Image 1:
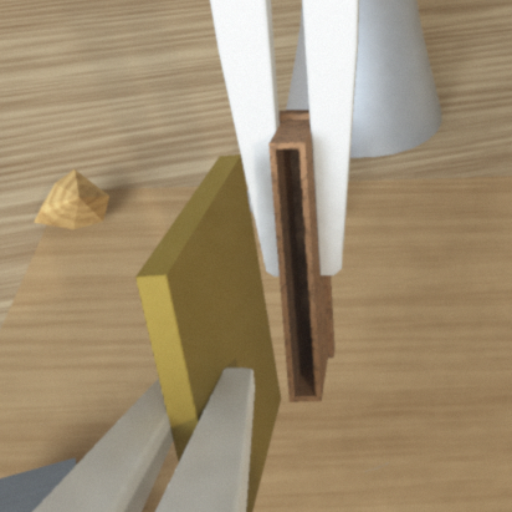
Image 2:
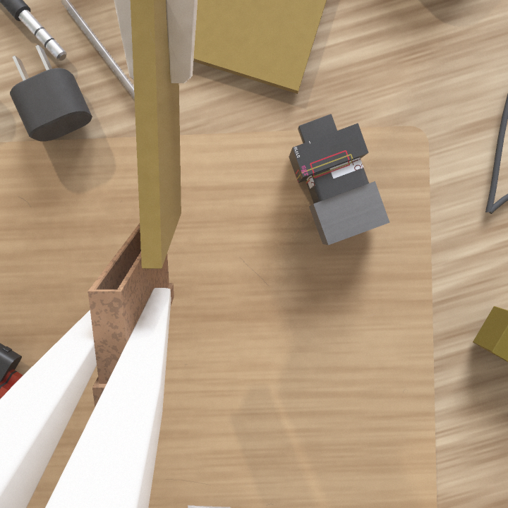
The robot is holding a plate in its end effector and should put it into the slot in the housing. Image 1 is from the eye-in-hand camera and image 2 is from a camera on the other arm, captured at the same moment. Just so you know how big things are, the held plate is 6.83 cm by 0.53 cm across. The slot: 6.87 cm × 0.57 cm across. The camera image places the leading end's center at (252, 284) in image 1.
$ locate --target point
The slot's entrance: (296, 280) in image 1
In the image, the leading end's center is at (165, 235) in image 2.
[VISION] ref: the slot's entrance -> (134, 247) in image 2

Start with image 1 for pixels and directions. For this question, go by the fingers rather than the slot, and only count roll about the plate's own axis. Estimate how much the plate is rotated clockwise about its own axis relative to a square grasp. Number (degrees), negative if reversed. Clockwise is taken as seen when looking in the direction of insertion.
-3.4
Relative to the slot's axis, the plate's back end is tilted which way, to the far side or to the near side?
far side
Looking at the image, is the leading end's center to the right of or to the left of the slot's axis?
left
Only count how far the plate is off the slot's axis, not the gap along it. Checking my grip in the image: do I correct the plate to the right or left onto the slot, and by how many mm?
Right, 10 mm
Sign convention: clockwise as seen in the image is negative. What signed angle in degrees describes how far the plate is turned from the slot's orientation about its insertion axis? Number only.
3.4
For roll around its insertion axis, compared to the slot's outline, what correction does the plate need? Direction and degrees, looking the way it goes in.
Clockwise 3.4°
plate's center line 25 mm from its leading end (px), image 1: (234, 330)
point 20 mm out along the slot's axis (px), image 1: (288, 311)
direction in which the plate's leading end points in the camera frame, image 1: [0.02, -0.43, 0.90]
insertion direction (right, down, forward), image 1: [0.00, -0.38, 0.93]
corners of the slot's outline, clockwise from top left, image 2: (146, 219), (160, 219), (116, 289), (95, 288)
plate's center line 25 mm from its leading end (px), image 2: (163, 159)
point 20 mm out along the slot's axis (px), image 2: (129, 188)
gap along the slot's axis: 0.4 cm
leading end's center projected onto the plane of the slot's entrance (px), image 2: (166, 248)
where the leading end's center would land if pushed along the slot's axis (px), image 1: (255, 278)
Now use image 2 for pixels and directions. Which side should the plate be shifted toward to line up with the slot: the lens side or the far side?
the far side
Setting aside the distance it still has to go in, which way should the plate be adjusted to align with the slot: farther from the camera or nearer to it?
Farther
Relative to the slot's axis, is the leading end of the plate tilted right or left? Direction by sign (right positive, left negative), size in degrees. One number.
-1.9
